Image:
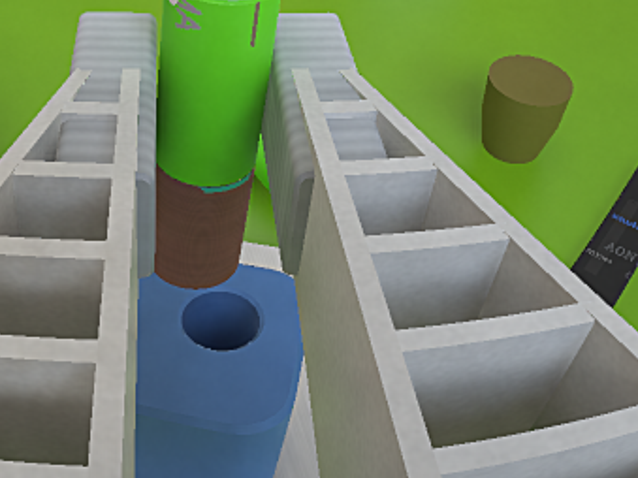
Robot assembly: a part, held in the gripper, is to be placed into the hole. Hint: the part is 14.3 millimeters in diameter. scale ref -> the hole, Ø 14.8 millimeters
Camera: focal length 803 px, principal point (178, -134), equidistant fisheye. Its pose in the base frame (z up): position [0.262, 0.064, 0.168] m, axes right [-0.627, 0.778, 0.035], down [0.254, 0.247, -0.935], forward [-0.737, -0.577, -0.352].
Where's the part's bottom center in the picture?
(192, 256)
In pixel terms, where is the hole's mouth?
(221, 317)
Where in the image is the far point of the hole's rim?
(223, 289)
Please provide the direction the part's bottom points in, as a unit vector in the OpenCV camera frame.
[-0.07, 0.94, 0.34]
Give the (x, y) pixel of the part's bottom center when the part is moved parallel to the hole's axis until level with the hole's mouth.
(184, 363)
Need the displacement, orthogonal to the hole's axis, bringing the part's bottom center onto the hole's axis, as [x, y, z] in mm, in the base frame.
[-12.8, -1.5, 0.0]
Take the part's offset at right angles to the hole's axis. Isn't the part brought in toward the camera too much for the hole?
Yes
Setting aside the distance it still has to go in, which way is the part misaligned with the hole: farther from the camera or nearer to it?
Nearer
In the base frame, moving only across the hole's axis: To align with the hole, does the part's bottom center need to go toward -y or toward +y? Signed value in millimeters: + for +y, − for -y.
-1.5
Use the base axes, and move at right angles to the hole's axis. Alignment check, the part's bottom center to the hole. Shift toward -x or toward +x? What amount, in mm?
-x, 12.8 mm
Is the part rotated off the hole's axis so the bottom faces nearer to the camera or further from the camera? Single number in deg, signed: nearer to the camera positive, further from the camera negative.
+0.9
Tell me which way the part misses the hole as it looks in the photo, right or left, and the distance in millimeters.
Left, 5.8 millimeters
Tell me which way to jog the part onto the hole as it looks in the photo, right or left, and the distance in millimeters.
Right, 5.8 millimeters
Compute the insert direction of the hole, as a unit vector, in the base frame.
[0.00, 0.00, -1.00]
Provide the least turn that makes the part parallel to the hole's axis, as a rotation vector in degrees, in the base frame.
[1, 2, 0]
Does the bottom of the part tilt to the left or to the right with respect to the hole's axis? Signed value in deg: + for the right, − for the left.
-1.8
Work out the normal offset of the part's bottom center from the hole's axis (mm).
12.8 mm
